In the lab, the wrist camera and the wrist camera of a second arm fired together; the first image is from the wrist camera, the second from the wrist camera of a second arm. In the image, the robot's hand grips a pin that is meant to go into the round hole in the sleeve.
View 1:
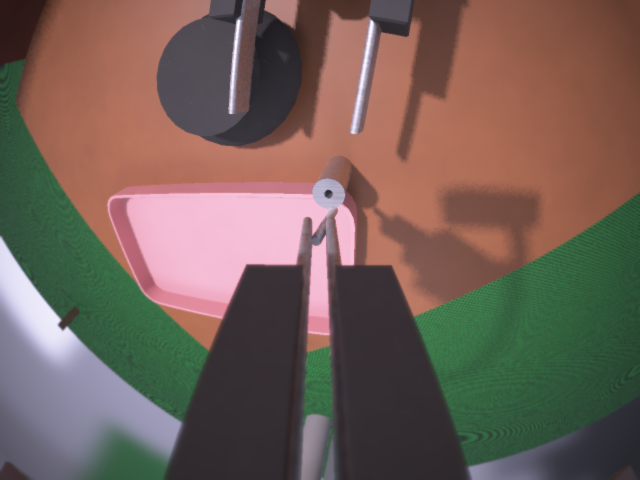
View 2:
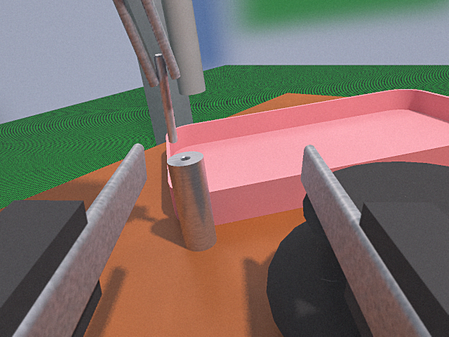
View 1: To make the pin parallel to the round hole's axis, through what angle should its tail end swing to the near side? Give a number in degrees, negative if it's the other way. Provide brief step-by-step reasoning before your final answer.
If it were straight, the pin would be seen about 27° from end-on
It's seen about 20° from end-on
Its tail end leans 27 - 20 = 7° to the near side, so its tip points to the far side
=> -7

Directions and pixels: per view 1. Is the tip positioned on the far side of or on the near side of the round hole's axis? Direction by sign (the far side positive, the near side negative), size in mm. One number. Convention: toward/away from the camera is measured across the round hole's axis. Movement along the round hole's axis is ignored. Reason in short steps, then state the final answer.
View 1: tip at [334, 210], round hole at [328, 194]
View 2: tip at [173, 141], round hole at [185, 158]
Let g be the gap along the axis, d the offset away from view 1's camera, and s the offset to the right in view 1
s ≈ 5.6 mm
In view 1 it looks 6.2 mm out along the axis: 0.41 g + 0.91 d - 0.04 s = 6.2
In view 2 it looks 8.7 mm out along the axis: 0.93 g + 0.35 d + 0.12 s = 8.7
Solving: g = 7.2 mm, d = 3.8 mm
=> 3.8

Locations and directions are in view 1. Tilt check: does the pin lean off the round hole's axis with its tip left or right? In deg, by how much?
4 degrees right

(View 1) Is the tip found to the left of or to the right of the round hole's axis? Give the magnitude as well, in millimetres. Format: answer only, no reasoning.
5.6 mm right
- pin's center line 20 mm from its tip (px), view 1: [326, 223]
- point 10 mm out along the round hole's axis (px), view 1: [325, 201]
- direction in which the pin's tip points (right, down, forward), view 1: [0.22, -0.38, 0.90]
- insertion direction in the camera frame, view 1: [0.19, -0.51, 0.84]
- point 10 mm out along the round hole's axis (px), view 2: [181, 138]
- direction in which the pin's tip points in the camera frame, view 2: [0.07, 0.84, 0.54]
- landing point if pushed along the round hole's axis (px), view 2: [176, 155]
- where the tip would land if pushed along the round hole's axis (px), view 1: [336, 204]

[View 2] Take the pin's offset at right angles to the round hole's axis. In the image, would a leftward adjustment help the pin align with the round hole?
No

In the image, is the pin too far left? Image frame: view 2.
Yes
